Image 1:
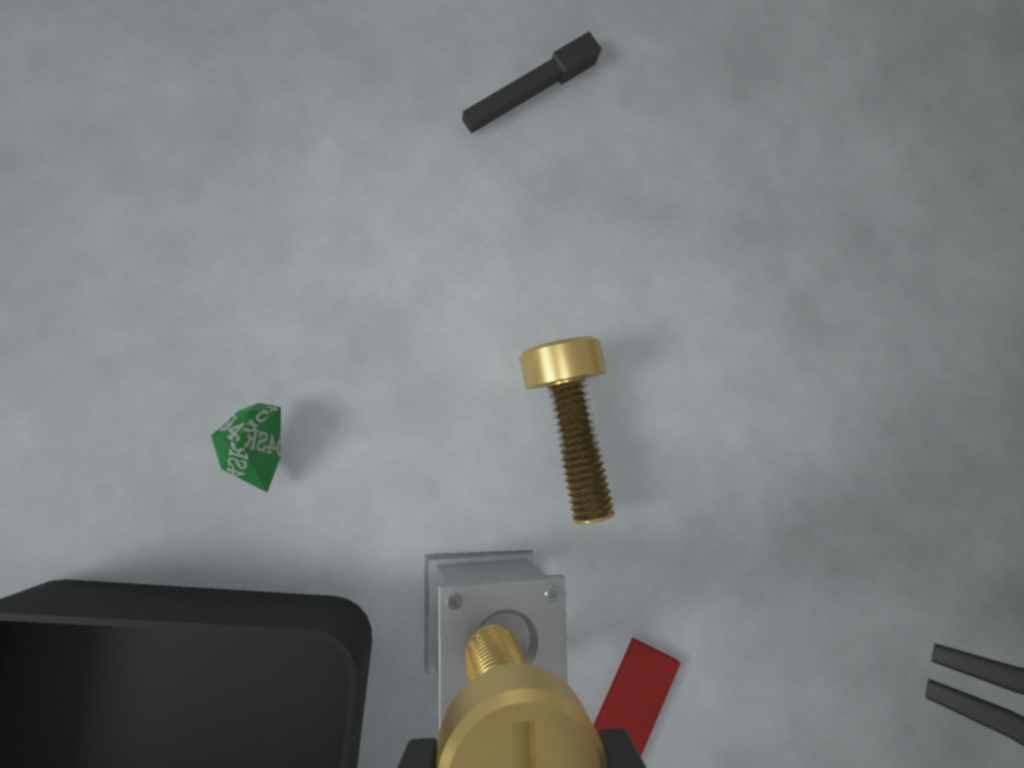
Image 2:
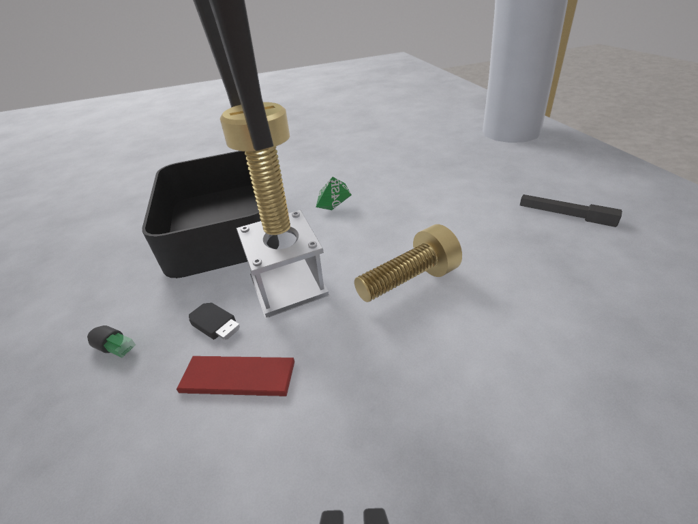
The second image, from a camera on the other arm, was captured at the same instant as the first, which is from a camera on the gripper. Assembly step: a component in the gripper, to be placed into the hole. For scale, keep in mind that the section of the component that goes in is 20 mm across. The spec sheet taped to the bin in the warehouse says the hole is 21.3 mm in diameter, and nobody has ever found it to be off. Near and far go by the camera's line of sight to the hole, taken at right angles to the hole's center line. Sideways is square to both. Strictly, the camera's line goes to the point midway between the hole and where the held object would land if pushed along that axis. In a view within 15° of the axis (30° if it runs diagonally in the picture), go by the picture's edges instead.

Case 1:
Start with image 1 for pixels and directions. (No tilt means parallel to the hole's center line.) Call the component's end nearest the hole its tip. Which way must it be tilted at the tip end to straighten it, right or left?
left
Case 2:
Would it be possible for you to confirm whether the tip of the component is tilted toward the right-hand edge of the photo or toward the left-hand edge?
It is tilted toward the right-hand edge.
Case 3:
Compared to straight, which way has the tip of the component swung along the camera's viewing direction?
Away from the camera
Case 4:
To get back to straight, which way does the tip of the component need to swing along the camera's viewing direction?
Toward the camera
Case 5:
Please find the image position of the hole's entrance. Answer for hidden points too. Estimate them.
(505, 644)
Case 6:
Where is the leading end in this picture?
(492, 651)
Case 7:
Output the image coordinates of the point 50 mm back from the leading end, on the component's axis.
(508, 718)
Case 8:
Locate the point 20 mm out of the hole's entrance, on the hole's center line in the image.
(518, 666)
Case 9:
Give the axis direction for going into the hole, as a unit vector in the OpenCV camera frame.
[-0.23, 0.10, 0.97]
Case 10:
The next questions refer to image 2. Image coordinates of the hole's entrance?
(280, 237)
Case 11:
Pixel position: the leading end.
(277, 227)
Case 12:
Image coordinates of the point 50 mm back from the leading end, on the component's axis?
(262, 160)
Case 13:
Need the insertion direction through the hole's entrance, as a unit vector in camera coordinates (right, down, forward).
[0.04, 0.71, 0.70]
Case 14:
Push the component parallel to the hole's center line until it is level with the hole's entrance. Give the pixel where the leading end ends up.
(278, 232)
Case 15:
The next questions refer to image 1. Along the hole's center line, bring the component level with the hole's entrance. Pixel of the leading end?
(490, 647)
